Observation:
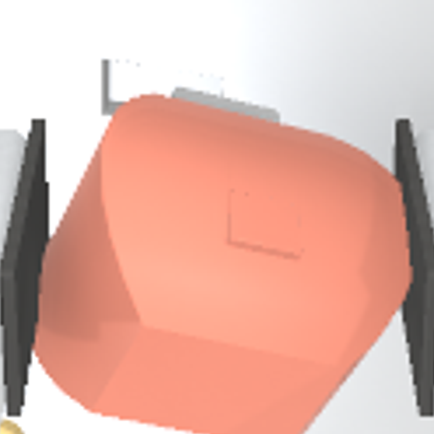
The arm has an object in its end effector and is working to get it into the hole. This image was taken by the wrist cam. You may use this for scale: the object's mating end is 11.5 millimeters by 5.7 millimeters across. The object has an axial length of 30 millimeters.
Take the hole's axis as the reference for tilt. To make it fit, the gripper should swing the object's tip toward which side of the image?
Right
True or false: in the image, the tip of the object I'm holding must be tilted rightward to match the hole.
True
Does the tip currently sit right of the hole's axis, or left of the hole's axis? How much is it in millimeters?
6.2 mm right
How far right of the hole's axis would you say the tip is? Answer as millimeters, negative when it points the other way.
6.2
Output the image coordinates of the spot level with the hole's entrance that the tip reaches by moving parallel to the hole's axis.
[225, 94]
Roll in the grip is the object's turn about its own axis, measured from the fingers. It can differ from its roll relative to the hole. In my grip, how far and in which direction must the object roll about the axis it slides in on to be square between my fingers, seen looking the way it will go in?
20° counterclockwise
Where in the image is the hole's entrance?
[161, 97]
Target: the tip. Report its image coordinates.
[217, 113]
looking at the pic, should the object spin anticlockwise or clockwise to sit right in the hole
anticlockwise
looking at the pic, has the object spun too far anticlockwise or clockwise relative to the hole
clockwise
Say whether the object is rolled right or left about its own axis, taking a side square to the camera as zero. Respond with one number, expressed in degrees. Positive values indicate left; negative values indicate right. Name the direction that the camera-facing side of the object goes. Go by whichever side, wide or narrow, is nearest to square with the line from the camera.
-20
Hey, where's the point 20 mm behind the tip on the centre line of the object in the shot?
[217, 287]
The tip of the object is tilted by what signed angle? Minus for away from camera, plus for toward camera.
+9°
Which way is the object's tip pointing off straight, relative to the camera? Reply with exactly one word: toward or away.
toward
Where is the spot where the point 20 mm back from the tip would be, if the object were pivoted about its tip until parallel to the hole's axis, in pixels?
[166, 246]
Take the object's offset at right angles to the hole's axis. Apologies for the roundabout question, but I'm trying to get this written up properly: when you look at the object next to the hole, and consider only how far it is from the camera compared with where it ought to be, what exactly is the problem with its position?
It's too close to the camera
